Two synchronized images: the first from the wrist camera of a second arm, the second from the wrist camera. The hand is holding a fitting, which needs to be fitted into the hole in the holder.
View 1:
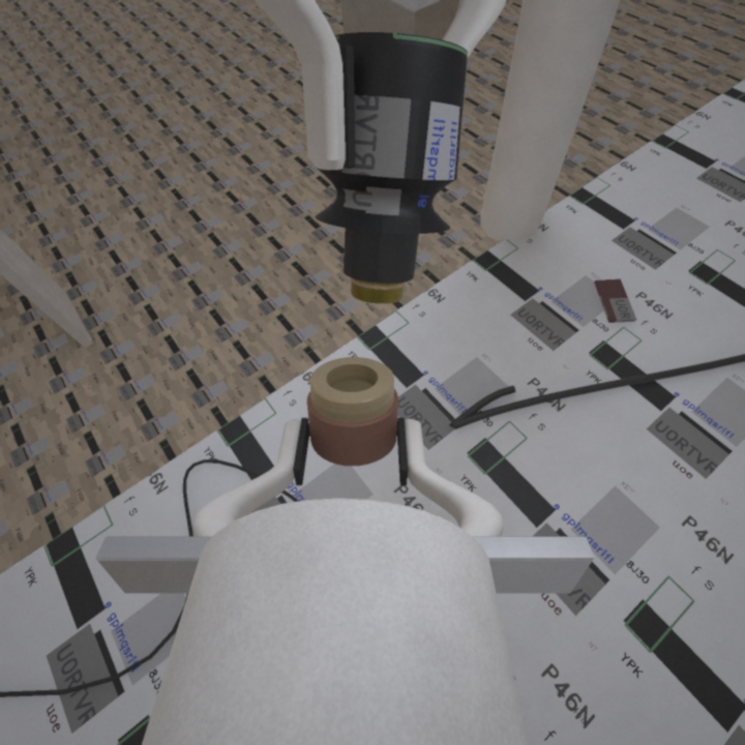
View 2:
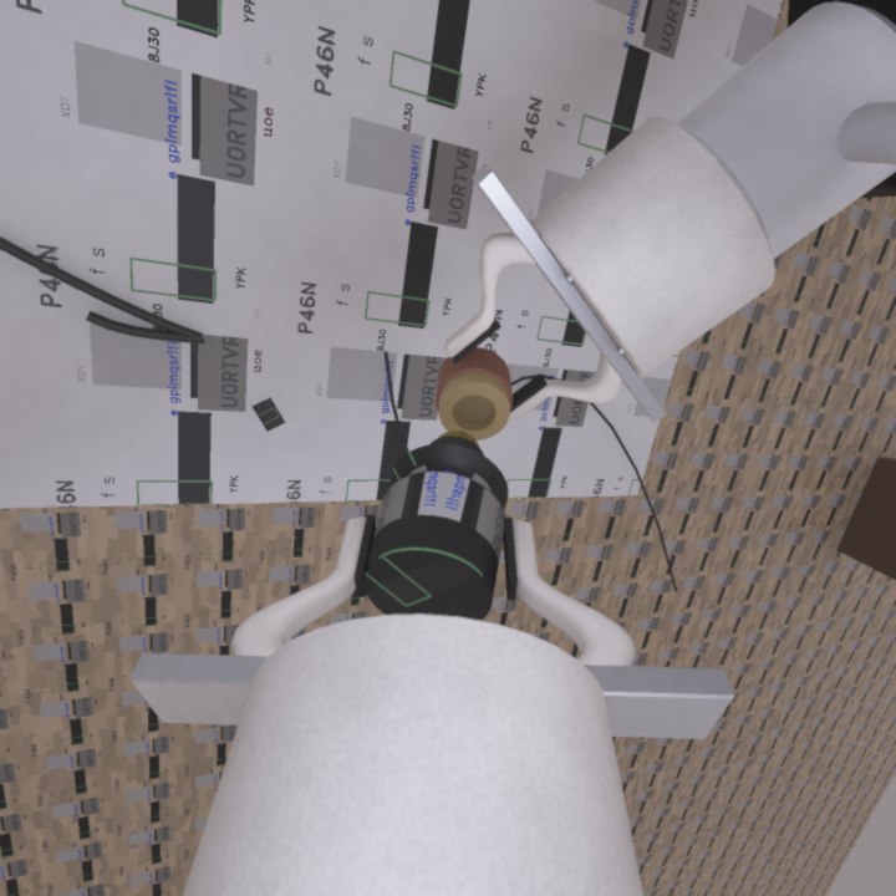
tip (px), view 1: [376, 295]
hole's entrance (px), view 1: [352, 377]
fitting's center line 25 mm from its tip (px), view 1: [384, 200]
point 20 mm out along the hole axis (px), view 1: [350, 319]
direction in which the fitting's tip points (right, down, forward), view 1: [-0.07, 0.88, 0.46]
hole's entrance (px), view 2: [474, 413]
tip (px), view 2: [457, 448]
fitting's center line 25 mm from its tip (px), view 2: [446, 502]
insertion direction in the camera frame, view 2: [0.03, -0.63, 0.78]
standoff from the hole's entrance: 26.7 mm
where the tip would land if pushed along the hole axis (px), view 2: [458, 401]
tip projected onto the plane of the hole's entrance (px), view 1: [376, 375]
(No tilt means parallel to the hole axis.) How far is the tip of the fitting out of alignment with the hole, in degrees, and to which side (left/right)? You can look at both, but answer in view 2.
6 degrees, right
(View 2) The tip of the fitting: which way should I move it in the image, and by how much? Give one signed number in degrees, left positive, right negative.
6°
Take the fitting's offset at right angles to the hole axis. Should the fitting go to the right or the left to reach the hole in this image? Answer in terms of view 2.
The right
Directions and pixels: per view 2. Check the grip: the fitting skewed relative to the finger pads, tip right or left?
right
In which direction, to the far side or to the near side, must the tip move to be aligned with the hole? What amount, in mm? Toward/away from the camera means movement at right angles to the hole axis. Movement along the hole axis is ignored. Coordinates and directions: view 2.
5.1 mm to the far side
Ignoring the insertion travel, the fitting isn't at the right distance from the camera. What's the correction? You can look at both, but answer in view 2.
Move it farther from the camera.
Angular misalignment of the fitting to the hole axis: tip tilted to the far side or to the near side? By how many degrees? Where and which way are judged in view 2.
0 deg
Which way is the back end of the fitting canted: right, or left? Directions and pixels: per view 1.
It's canted right.
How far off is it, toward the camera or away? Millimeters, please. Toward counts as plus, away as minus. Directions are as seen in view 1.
-1.0 mm
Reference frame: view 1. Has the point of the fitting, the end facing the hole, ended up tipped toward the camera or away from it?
Toward the camera
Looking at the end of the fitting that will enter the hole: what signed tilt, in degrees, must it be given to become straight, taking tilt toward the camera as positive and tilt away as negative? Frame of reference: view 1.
-5°
